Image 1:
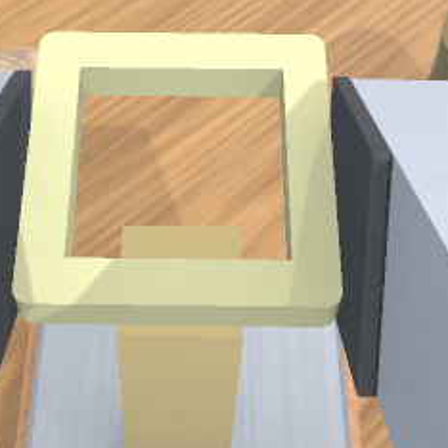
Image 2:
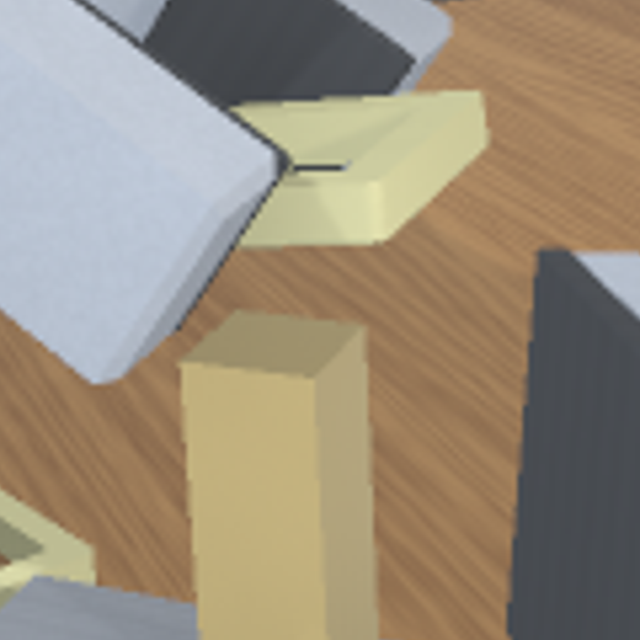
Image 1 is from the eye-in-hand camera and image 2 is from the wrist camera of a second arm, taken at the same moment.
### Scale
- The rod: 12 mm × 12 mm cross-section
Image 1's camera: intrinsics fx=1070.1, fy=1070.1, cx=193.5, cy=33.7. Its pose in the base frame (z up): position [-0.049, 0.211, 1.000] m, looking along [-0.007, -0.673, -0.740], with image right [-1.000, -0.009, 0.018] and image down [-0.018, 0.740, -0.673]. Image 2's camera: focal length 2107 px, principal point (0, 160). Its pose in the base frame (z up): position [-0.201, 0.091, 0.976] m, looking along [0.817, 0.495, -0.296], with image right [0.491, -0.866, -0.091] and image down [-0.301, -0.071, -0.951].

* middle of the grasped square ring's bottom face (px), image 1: (180, 183)
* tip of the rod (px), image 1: (180, 279)
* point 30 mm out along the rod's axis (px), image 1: (183, 82)
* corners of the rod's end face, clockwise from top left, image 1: (122, 225), (240, 227), (243, 337), (115, 335)
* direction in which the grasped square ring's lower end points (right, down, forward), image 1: [0.00, 0.58, 0.82]
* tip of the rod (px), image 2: (273, 342)
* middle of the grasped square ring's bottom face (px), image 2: (290, 197)
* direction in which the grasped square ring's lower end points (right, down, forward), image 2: [0.19, 0.96, 0.22]
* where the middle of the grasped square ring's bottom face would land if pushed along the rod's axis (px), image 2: (298, 344)
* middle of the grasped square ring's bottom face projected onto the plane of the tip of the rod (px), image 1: (179, 259)

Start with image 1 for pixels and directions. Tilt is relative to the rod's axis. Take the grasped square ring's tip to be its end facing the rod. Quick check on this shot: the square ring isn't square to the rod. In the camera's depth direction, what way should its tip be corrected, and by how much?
Toward the camera, 7°

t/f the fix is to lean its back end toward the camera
false

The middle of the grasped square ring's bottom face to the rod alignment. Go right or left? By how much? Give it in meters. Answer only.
right, 0.0002 m

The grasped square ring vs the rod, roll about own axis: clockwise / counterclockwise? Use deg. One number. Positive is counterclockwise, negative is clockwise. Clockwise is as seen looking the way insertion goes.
0

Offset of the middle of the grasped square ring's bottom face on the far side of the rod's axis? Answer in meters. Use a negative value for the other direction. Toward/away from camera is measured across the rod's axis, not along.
0.0022

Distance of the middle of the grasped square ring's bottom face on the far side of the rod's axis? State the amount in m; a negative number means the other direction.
0.0022

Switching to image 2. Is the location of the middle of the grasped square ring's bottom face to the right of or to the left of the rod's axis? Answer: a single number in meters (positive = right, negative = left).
0.0021

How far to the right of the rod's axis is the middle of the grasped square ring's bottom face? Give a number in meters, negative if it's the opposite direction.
0.0021
